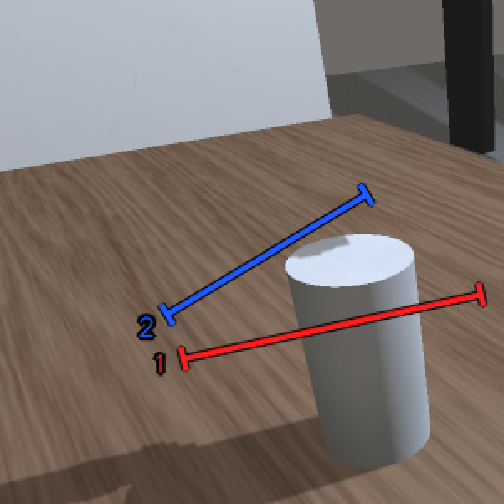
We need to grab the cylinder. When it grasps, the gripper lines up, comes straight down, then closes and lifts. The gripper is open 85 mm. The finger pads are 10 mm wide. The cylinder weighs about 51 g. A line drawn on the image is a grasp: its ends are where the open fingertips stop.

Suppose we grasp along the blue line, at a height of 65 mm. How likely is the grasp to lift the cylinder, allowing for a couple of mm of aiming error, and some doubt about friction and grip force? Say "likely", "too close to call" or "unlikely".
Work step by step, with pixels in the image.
Open fingertips: (167, 314) and (366, 194)
Way in: clear.
Between the pads: nothing. They close 3 mm short of it.
Answer: unlikely
